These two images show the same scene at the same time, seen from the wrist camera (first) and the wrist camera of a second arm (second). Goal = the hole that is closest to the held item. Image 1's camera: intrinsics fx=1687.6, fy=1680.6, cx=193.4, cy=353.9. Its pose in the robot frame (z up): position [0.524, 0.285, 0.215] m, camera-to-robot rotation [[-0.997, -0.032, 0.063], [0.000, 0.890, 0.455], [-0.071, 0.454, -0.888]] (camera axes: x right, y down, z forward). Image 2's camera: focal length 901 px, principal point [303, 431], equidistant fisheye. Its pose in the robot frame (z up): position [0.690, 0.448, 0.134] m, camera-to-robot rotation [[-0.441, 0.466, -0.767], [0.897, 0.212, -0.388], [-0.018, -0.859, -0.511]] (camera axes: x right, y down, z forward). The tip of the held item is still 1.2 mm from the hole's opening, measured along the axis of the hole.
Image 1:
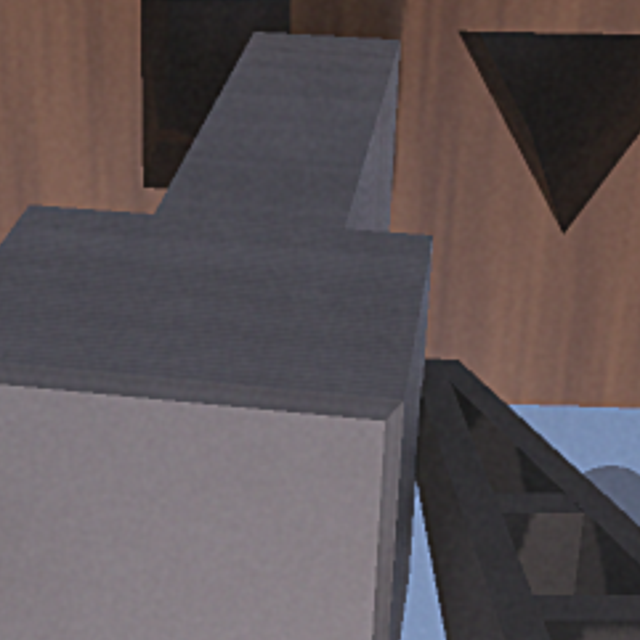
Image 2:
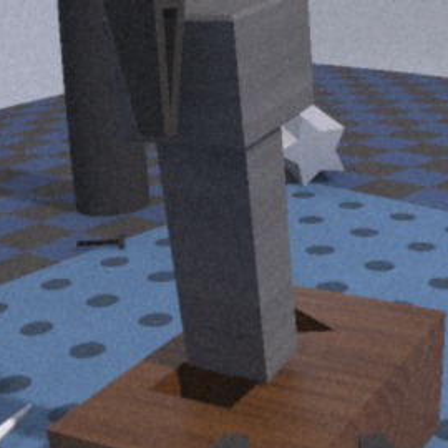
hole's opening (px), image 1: [214, 95]
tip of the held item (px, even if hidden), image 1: [324, 128]
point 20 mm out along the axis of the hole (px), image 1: [202, 158]
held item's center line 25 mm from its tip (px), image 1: [291, 217]
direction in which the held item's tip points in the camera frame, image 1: [0.19, -0.46, 0.87]
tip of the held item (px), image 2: [243, 360]
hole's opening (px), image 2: [206, 383]
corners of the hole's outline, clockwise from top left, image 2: [147, 389], [184, 361], [264, 378], [229, 408]
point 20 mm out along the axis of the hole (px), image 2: [200, 305]
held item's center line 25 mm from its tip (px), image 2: [233, 269]
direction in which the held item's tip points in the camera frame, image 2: [0.06, 0.79, 0.61]
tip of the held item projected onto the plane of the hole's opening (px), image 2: [243, 365]
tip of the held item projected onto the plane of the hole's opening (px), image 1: [324, 125]
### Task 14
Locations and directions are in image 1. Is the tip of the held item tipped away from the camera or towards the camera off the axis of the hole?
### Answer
towards
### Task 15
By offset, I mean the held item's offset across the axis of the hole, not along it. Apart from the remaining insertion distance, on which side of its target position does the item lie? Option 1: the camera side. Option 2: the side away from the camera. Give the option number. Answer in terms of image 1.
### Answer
2
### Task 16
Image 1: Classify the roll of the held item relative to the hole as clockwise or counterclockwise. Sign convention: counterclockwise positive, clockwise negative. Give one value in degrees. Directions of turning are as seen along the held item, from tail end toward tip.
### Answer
0
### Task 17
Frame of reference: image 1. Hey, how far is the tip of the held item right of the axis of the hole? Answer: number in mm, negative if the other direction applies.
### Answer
12.4
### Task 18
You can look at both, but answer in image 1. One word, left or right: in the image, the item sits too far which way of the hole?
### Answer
right
